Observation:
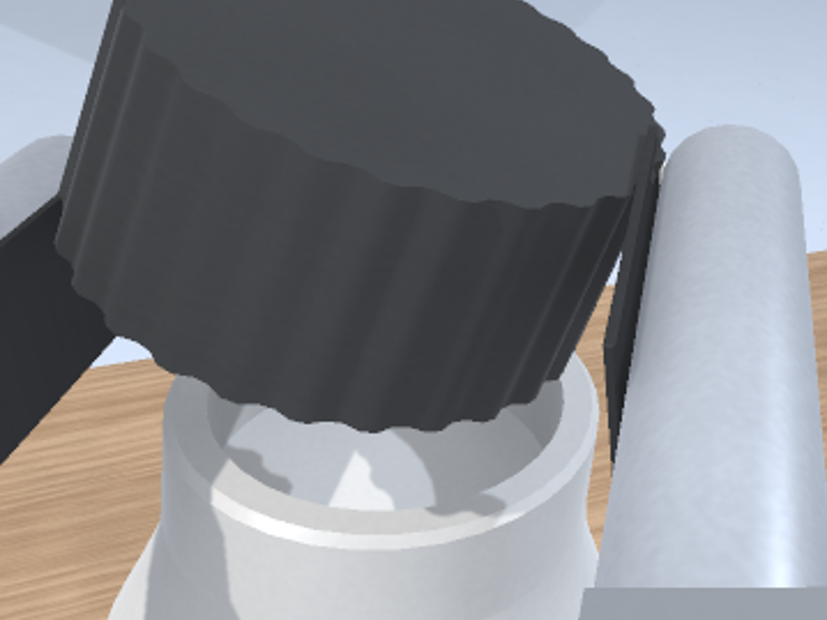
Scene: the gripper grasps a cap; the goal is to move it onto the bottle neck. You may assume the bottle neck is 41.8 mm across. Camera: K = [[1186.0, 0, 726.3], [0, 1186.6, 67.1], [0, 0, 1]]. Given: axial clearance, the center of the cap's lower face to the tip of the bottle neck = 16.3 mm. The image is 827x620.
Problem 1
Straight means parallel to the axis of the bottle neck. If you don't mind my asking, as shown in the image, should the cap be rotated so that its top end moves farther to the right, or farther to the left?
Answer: Its top end should move 14° farther to the left.
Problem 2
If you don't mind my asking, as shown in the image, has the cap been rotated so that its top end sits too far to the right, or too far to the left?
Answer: Its top end sits 14° too far to the right.
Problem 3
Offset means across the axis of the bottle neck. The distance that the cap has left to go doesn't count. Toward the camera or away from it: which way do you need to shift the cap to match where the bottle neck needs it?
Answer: Away
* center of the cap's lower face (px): (340, 250)
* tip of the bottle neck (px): (392, 389)
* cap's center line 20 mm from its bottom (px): (410, 67)
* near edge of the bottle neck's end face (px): (387, 534)
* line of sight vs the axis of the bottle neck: 54°
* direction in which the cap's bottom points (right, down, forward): [-0.41, 0.86, 0.31]
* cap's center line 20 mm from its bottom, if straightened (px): (353, 51)
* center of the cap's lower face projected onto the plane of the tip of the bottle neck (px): (330, 394)
